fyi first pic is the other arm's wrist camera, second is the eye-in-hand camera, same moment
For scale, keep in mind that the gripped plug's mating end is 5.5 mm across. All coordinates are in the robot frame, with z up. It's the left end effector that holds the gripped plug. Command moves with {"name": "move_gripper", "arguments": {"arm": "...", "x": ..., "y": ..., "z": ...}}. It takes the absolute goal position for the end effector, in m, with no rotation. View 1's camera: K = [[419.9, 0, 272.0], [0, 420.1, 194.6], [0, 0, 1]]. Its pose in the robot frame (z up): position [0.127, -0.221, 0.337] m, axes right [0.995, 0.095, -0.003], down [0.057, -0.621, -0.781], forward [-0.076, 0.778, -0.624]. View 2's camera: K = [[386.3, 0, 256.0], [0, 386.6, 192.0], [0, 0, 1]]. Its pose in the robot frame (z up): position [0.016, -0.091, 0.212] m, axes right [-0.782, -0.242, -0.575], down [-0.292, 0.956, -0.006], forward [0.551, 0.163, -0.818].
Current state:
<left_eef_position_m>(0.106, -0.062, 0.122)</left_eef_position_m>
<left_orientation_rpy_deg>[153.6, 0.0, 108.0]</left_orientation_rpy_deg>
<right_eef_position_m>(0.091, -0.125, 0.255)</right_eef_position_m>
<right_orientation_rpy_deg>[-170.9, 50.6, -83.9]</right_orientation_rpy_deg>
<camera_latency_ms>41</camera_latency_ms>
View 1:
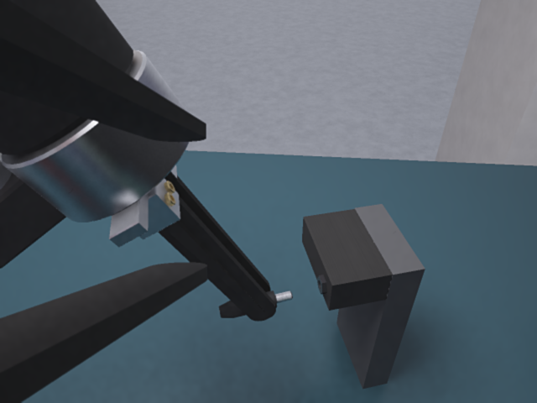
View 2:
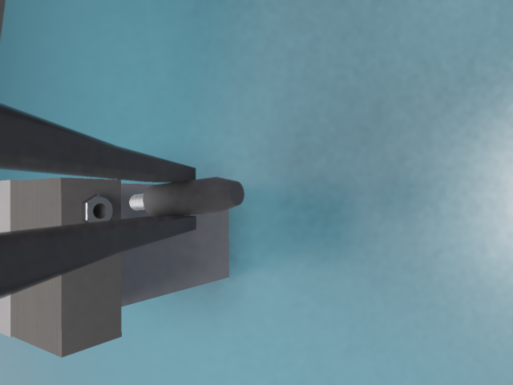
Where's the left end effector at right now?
(0.106, -0.062, 0.122)
